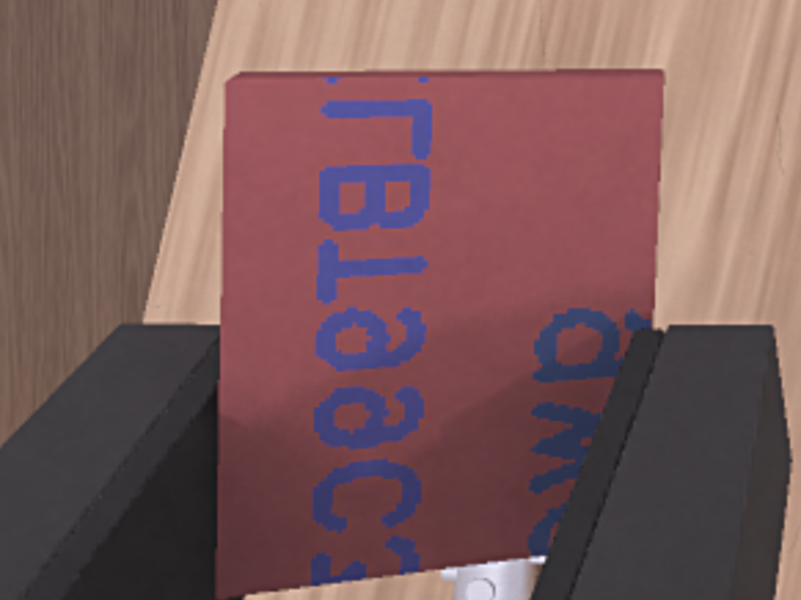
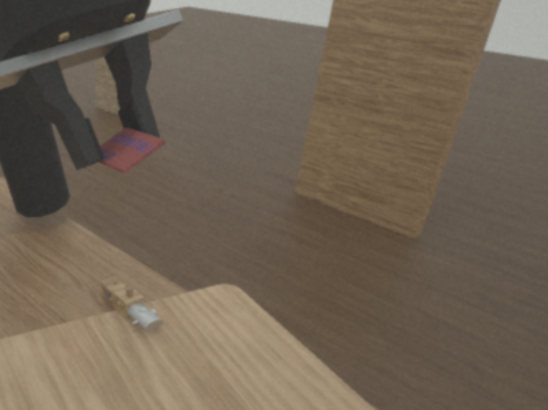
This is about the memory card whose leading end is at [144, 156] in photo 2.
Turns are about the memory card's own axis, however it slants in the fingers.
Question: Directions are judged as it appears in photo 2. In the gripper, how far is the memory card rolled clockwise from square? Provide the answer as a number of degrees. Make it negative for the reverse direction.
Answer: -16

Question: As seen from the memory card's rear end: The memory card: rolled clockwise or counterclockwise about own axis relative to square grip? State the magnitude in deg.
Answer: 16 deg clockwise

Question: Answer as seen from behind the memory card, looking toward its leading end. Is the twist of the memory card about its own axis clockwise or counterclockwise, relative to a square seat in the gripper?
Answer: Clockwise

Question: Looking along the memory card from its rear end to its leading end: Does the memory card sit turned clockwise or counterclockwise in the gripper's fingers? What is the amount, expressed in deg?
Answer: 16 deg clockwise
